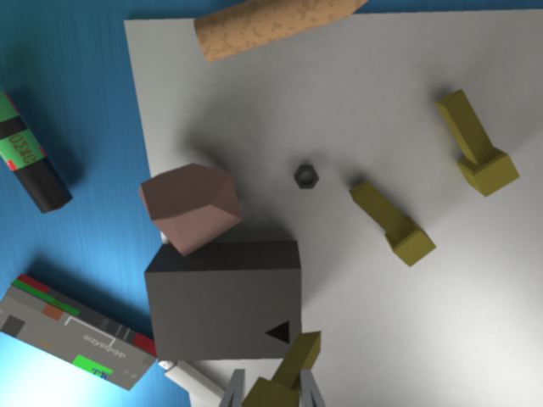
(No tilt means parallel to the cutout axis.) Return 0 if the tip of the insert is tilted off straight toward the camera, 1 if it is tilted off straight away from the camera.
0

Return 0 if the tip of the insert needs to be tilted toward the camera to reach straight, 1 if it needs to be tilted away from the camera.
1

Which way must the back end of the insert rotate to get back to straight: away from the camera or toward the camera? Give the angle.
Toward the camera, 4°

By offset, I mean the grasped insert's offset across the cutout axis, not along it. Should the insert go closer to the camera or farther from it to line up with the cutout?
Farther

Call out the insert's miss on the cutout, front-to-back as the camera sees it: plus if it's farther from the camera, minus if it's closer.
-6.6 mm

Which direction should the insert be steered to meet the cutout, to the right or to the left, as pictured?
It should be steered to the left.

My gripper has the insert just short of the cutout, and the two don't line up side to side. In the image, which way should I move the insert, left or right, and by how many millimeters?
Left, 13.7 mm

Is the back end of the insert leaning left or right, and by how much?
Left, 28°

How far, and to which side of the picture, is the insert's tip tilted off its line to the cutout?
28° to the right

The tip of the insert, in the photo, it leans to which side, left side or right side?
right
